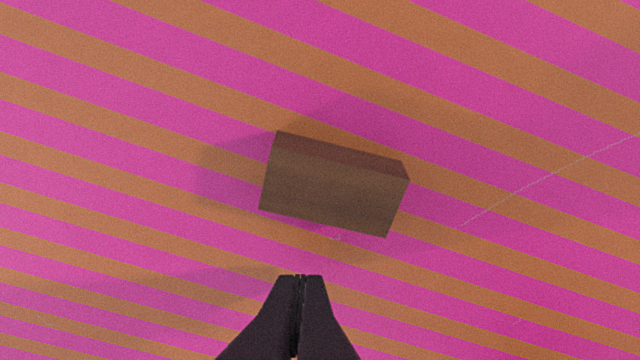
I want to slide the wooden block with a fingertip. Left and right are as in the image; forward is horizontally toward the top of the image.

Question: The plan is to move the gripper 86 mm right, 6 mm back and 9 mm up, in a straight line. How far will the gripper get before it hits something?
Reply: All the way
